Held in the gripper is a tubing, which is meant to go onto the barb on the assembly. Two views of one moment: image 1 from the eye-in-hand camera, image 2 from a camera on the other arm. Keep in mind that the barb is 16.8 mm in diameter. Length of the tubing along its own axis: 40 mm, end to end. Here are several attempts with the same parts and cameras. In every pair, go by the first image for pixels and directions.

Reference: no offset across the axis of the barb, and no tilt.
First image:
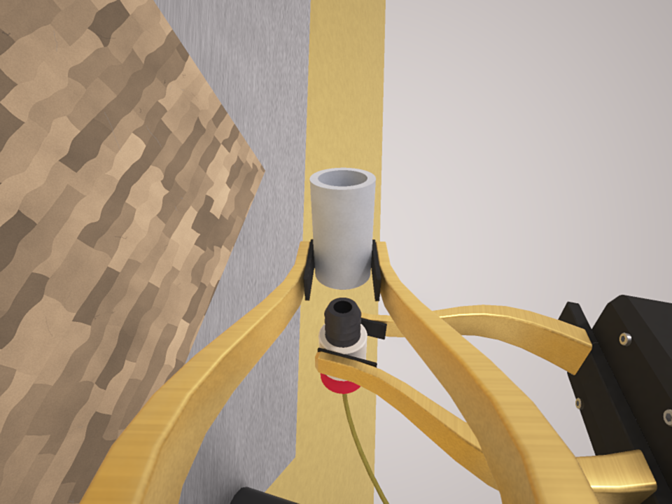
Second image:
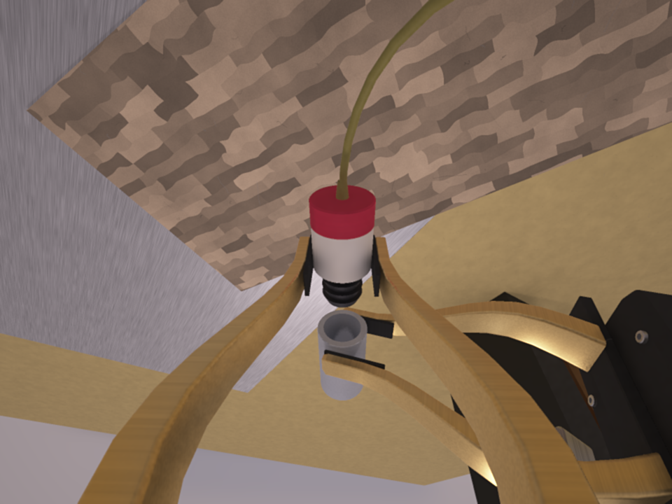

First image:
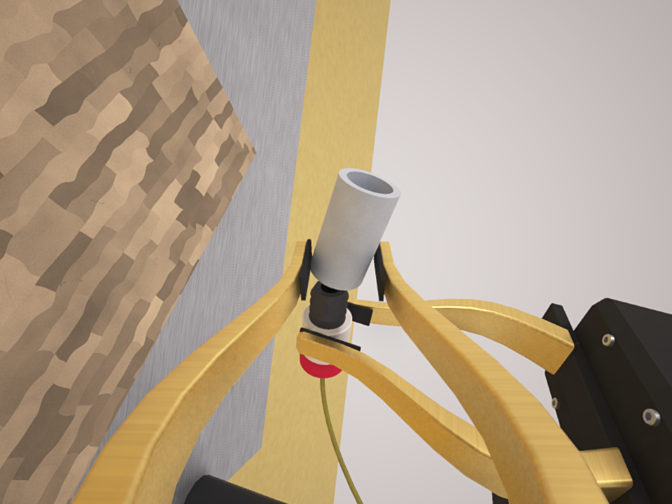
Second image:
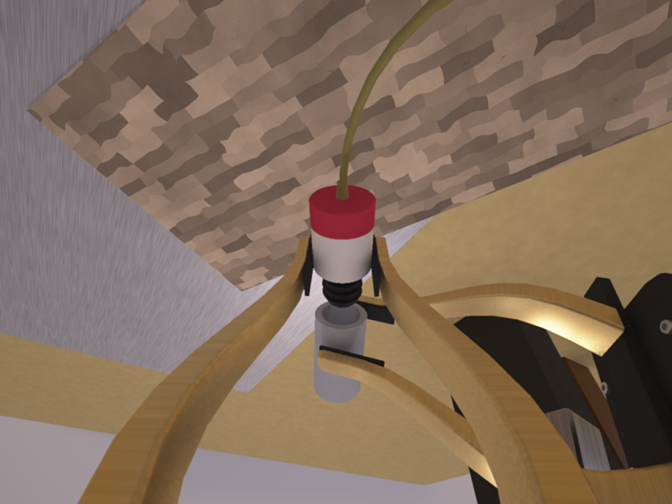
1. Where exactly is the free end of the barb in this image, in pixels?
(330, 287)

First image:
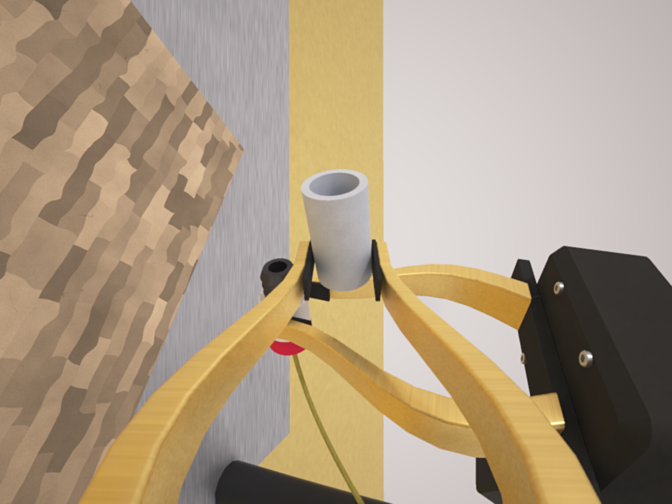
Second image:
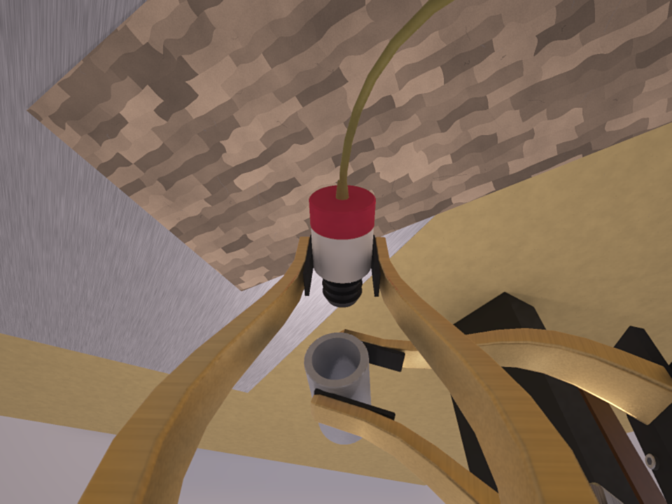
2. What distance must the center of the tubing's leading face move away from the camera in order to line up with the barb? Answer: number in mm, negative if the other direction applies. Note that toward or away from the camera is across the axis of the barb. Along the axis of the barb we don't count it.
11
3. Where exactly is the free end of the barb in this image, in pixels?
(277, 266)

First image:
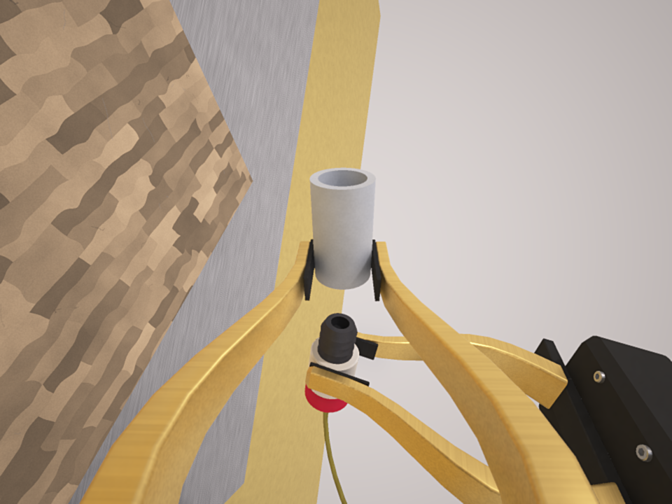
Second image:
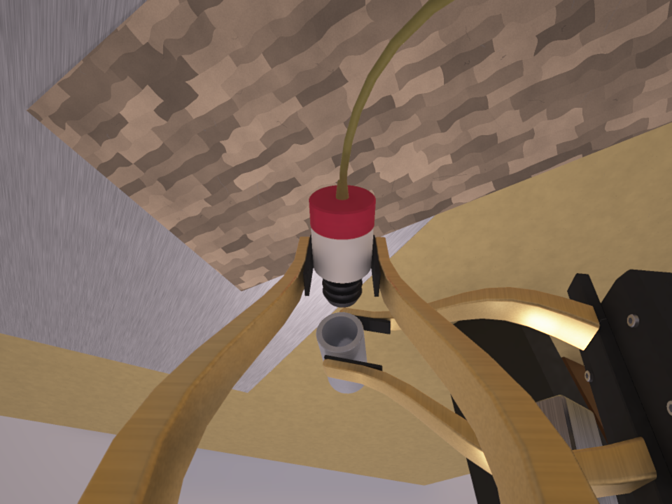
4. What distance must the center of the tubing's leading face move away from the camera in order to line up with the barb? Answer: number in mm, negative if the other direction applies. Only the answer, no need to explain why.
-2
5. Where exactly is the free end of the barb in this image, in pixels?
(340, 322)

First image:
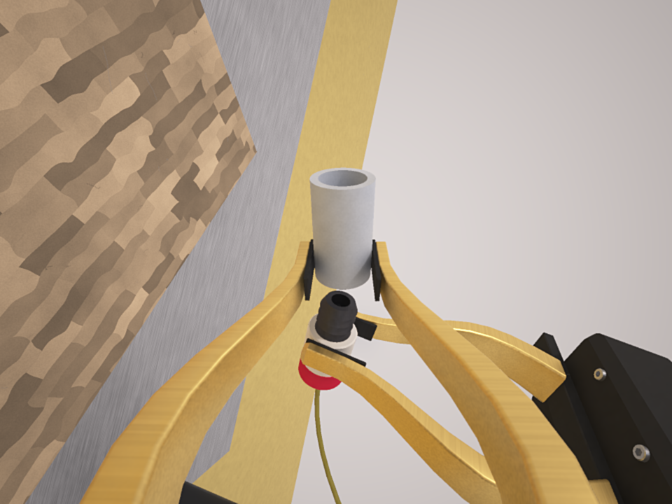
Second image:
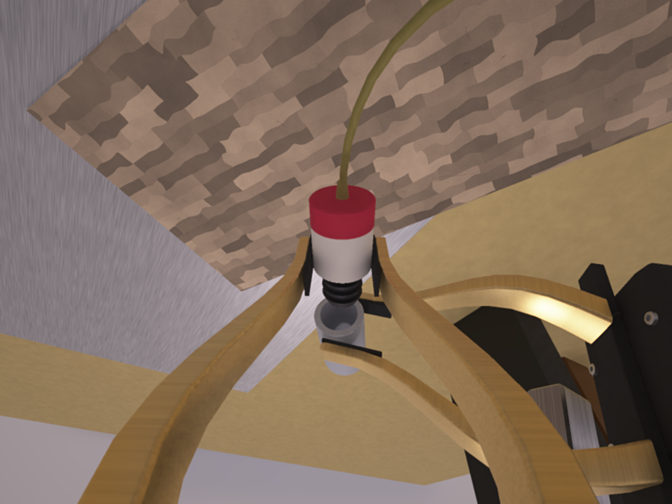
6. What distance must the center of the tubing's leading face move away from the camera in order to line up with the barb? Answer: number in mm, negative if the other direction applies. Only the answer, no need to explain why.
-2
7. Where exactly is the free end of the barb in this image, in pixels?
(340, 300)
